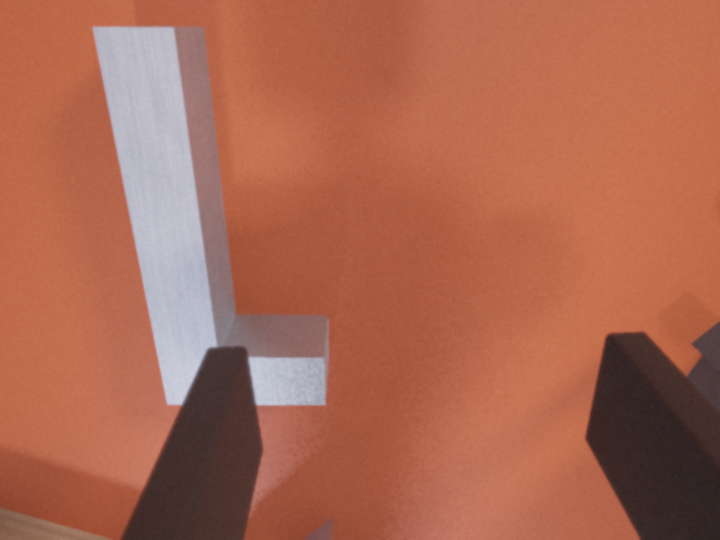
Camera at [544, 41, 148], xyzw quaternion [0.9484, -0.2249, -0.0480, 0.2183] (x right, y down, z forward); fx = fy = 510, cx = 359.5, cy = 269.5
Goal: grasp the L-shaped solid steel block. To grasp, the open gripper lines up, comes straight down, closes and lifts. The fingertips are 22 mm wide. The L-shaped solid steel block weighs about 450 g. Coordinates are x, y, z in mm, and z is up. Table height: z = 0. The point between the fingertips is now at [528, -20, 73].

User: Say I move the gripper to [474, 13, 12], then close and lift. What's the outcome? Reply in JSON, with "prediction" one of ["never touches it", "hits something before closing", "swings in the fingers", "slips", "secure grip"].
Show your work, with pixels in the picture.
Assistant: Open fingertips: [75, 245] and [290, 237]
Their height above the table: 12 mm
Way in: clear.
The fingers overlap it by 12 mm from their tips.
Width at the pads: 17 mm
Once gripped, the pads press on it head-on.
Weight: about 450 g
Center of mass: [207, 262], 8 mm horizontally from the middle of where it's gripped
The pads can hold that.
Answer: {"prediction": "secure grip"}
